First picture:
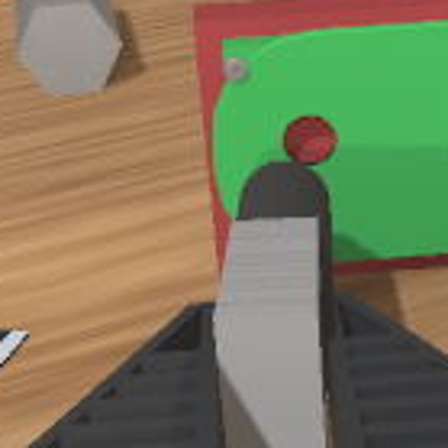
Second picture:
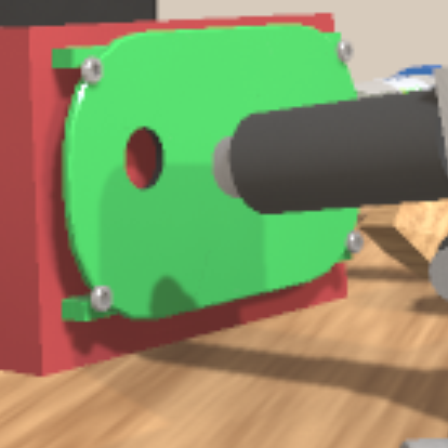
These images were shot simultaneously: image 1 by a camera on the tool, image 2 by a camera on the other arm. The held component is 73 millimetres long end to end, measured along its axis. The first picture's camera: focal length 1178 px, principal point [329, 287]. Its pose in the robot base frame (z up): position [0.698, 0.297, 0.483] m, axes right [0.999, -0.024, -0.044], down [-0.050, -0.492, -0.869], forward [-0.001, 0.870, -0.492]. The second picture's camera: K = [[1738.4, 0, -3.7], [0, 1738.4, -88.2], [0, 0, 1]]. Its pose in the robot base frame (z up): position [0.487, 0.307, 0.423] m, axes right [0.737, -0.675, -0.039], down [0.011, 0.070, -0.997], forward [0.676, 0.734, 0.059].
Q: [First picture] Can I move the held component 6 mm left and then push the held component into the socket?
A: Not yet. That move goes the wrong way. Tilt the held component's rear end 3 degrees right and 7 degrees away from the camera, pivoting on its tip. Move the held component 6 mm right. Then push it straight in.
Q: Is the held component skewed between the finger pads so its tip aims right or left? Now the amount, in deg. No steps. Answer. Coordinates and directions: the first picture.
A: right, 4 degrees
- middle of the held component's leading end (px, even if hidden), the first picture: [285, 192]
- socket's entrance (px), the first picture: [309, 140]
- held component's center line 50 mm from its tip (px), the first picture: [277, 312]
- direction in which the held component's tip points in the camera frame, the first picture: [-0.01, -0.38, 0.92]
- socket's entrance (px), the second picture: [144, 158]
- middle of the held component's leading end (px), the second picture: [231, 166]
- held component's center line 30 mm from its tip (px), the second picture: [396, 148]
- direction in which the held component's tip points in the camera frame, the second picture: [-0.66, 0.19, 0.73]
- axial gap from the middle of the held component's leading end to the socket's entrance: 21 mm
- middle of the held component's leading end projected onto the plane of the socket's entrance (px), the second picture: [122, 162]
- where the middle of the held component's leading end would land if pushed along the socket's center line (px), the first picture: [279, 143]
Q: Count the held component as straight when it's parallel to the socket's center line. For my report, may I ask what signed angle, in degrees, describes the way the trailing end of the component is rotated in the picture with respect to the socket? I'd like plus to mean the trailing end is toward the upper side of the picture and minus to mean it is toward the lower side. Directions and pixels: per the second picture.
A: +7°
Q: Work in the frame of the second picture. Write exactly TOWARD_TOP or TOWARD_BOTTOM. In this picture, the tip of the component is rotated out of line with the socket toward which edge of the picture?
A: TOWARD_BOTTOM
